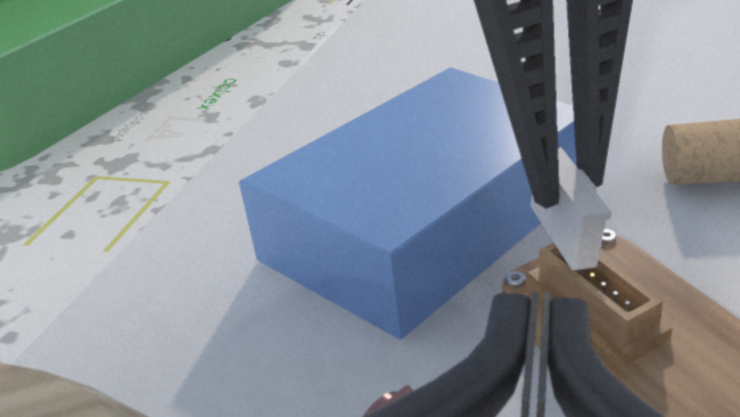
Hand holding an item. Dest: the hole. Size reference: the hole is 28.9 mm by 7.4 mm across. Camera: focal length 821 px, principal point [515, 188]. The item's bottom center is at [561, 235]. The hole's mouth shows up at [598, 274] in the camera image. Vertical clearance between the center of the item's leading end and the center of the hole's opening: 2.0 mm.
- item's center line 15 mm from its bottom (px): [570, 184]
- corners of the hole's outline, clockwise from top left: [549, 250], [572, 239], [651, 300], [627, 313]
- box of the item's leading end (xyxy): [529, 203, 597, 271]
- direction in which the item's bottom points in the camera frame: [-0.11, 0.84, 0.53]
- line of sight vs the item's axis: 55°
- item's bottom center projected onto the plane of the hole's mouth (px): [561, 241]
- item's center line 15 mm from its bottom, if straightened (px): [563, 185]
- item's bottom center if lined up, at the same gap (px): [598, 267]
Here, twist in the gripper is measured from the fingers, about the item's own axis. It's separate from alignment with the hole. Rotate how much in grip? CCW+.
+16°
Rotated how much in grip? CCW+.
-16°
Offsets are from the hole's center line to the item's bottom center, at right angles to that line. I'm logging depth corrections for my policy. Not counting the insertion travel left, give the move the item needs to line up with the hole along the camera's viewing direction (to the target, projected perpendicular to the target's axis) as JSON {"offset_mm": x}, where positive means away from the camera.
{"offset_mm": -12}
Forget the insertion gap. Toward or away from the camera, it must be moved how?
Toward the camera
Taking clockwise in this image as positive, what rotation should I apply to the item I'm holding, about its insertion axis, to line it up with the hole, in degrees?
-15°
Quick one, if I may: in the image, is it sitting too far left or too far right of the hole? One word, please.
left
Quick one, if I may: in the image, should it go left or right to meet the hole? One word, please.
right
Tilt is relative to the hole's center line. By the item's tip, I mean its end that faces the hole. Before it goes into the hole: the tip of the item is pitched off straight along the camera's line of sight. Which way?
Toward the lens
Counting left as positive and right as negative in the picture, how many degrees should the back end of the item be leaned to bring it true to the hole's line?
7°
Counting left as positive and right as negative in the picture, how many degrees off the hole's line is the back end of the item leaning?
-7°
